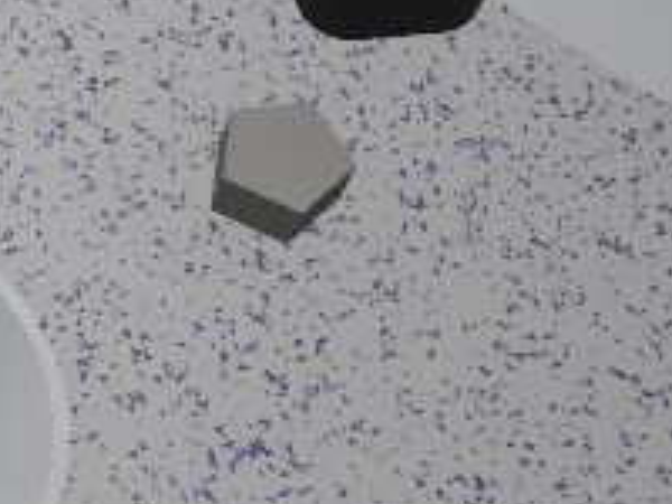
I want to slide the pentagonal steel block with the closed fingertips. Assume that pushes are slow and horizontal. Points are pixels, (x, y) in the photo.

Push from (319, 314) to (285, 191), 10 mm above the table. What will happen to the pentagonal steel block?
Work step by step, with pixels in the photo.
In the photo, it goes mostly up.
The center of mass is at (277, 169). Projected to the push's height, it's at (279, 164).
The push's line passes through the center of mass.
Pushing up, through the center of mass, slides it with almost no turn.
Answer: It slides along with almost no turn.
